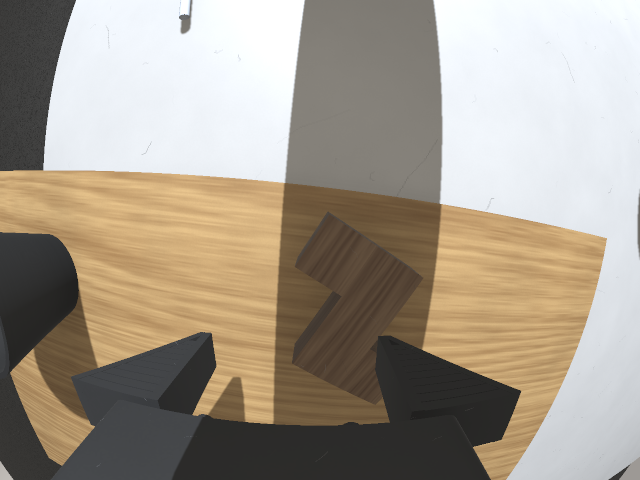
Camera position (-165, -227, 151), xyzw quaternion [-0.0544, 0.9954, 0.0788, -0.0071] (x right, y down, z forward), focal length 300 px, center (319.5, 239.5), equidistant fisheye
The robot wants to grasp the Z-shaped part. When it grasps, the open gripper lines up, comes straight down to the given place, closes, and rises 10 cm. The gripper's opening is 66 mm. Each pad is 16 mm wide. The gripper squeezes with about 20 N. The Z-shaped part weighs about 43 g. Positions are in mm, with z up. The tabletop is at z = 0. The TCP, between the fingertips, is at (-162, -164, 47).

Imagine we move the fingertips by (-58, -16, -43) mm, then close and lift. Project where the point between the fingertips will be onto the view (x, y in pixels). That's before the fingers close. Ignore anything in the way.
(411, 294)

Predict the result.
A finger hits the Z-shaped part on the way in.

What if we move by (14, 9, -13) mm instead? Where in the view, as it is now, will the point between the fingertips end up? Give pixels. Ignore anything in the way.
(262, 352)

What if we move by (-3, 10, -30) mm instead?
(302, 341)

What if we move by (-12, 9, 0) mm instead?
(321, 376)

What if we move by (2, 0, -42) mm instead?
(296, 313)

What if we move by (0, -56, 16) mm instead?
(305, 215)

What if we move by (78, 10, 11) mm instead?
(112, 351)

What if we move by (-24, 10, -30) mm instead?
(345, 346)
